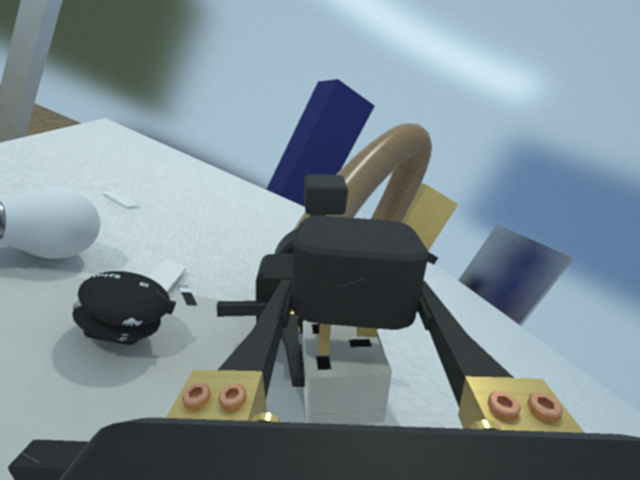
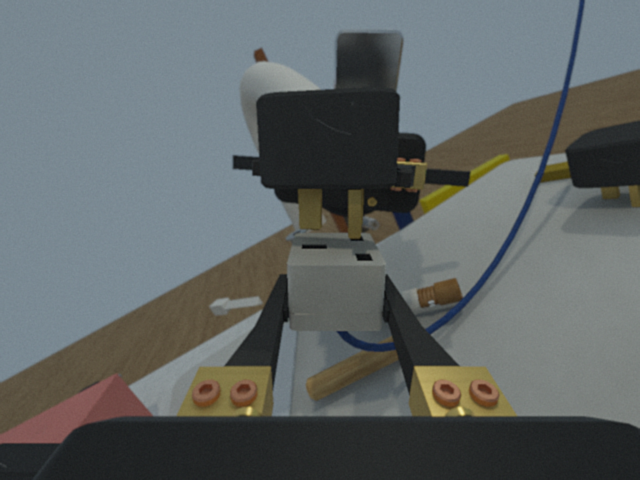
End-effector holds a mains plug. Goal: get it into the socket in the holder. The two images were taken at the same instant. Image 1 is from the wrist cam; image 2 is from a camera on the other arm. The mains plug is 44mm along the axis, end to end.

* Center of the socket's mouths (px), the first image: (342, 343)
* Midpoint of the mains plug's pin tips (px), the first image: (347, 332)
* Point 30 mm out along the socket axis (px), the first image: (347, 279)
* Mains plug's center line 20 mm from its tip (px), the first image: (352, 291)
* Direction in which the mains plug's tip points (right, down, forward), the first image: [-0.06, 0.93, 0.37]
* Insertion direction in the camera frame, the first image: [-0.04, 0.95, 0.32]
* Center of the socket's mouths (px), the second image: (334, 246)
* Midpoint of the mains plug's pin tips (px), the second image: (330, 229)
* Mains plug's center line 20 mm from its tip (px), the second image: (330, 174)
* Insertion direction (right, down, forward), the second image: [0.00, 0.95, 0.30]
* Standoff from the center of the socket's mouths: 6.3 mm
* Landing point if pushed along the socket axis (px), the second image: (330, 245)
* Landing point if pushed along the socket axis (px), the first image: (346, 345)
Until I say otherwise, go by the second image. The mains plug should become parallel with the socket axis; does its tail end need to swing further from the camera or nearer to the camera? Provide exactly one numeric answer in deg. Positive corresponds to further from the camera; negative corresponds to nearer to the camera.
-3
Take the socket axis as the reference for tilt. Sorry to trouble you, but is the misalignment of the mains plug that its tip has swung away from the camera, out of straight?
No
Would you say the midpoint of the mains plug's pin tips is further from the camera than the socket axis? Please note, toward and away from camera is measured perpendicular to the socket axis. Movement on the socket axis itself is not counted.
Yes
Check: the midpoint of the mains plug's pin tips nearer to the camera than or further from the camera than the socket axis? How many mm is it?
1.5 mm further
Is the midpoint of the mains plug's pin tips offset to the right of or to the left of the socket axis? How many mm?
1.4 mm left
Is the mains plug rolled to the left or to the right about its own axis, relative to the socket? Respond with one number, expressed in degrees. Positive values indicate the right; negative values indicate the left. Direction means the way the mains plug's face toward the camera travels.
-9
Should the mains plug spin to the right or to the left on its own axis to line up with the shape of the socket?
Right
